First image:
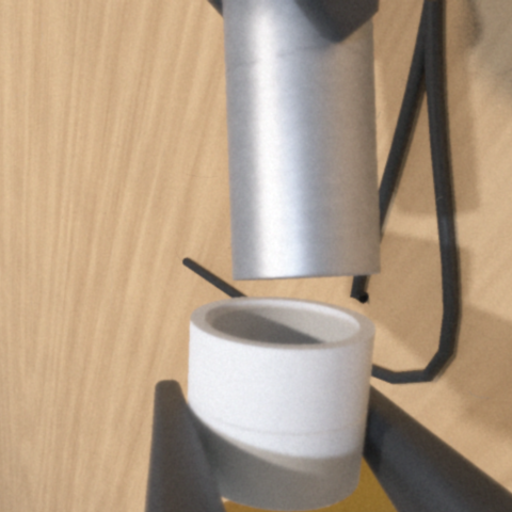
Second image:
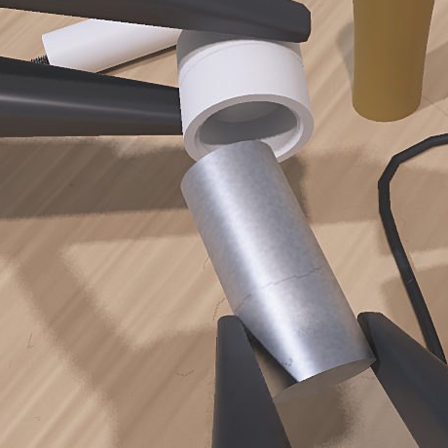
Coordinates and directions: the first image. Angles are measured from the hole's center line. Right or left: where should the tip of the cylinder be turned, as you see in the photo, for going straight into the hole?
left
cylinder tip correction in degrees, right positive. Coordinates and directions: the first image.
-6
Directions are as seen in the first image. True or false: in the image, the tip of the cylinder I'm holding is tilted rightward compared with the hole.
True
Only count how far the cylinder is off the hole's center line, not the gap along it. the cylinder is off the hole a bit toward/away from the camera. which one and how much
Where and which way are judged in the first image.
toward, 4 mm
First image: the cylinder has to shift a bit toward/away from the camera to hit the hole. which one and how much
away, 4 mm
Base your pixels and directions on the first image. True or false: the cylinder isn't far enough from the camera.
True
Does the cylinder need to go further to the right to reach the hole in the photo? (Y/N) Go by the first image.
N
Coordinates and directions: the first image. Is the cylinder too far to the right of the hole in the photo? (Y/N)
Y
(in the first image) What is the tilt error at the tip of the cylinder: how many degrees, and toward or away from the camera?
15° toward the camera
